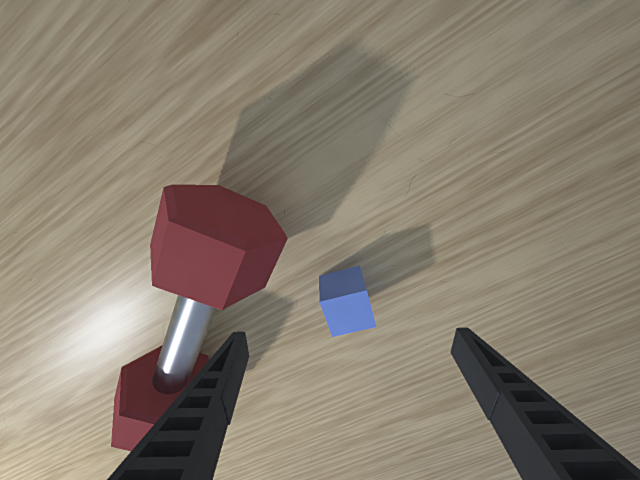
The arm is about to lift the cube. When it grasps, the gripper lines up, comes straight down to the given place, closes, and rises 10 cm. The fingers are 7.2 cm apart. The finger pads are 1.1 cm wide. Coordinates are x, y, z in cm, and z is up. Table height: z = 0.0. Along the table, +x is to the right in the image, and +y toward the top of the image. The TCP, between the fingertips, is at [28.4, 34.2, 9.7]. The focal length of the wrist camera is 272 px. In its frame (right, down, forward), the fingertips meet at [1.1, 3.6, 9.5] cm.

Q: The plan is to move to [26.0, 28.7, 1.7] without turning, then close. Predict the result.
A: A finger hits the cube on the way in.

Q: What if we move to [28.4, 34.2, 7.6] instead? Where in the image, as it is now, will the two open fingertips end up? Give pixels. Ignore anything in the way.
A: [259, 306] and [430, 303]

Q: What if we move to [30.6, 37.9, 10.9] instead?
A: [307, 272] and [593, 267]
